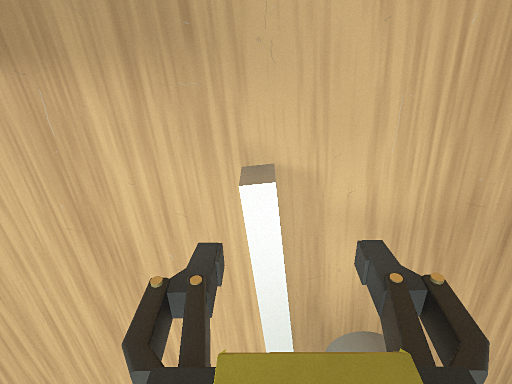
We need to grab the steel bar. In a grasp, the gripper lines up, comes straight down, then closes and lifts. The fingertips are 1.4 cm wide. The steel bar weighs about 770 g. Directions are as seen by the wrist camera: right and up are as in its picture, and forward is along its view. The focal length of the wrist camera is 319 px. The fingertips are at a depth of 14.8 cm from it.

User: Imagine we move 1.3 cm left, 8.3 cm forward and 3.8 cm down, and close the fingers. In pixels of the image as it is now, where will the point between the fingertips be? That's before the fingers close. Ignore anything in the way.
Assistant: (259, 284)

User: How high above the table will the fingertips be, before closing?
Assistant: 0.8 cm

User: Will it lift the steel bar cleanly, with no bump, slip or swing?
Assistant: Yes

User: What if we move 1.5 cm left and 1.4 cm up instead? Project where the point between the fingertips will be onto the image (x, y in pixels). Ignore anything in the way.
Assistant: (255, 223)

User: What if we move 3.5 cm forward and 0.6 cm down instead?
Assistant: (282, 251)

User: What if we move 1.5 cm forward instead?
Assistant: (286, 247)

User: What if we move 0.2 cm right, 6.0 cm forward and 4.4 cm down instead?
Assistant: (282, 302)
